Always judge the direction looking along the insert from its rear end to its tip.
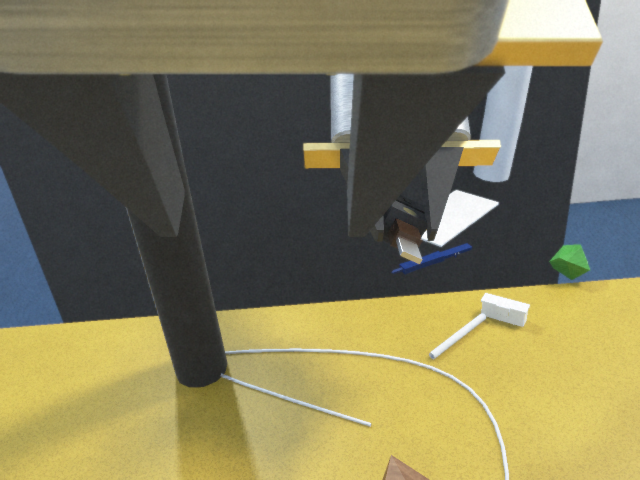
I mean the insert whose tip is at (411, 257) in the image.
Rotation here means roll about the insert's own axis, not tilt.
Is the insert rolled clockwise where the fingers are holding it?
No
